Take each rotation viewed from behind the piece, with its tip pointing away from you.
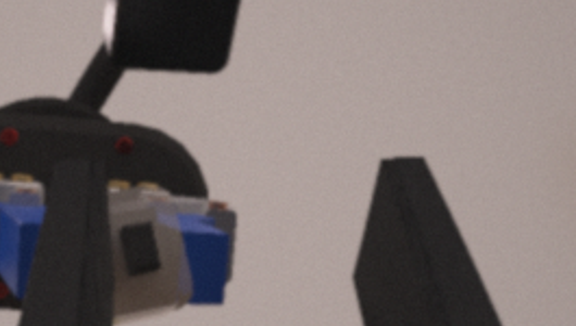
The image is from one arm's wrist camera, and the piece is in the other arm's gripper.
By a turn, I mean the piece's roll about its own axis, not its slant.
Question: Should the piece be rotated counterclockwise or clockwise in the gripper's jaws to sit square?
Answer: counterclockwise

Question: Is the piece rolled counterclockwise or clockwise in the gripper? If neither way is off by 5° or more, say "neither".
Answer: clockwise
